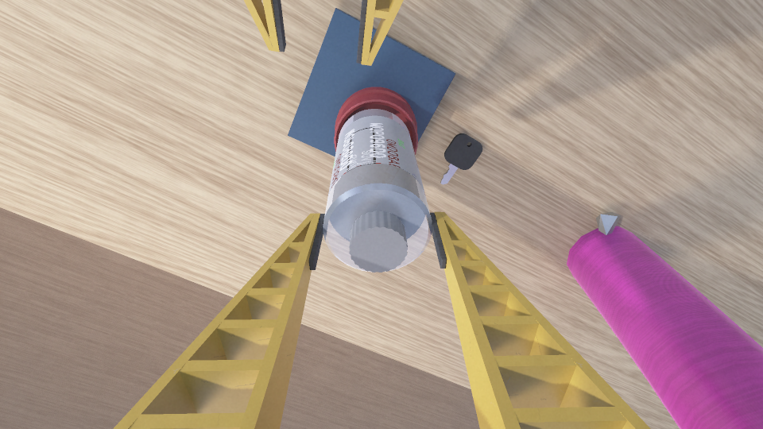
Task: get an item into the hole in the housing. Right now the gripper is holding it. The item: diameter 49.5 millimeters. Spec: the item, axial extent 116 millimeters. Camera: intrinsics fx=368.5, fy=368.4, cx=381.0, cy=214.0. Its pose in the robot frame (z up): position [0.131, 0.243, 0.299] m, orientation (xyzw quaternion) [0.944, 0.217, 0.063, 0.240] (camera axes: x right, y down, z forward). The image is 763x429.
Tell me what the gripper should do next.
Tilt the item's back end 5° closer to the camera, pivoting on its leading end. Shift the item 1 mm right. Then slide it straight in.
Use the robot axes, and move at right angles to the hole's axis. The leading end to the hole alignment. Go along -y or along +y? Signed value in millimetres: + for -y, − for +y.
-1
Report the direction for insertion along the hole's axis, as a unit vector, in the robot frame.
[0.00, 0.00, -1.00]
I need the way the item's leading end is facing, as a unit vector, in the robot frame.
[-0.05, 0.06, -1.00]
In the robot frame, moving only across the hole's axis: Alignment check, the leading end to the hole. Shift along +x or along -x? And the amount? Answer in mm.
+x, 1 mm
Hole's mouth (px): [376, 142]
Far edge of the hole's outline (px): [376, 177]
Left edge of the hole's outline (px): [338, 142]
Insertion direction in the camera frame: [-0.01, -0.48, 0.88]
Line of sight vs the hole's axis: 18°
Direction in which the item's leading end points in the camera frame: [-0.03, -0.55, 0.84]
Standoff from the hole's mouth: 2 mm
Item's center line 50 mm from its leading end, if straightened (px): [374, 171]
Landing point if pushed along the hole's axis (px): [374, 142]
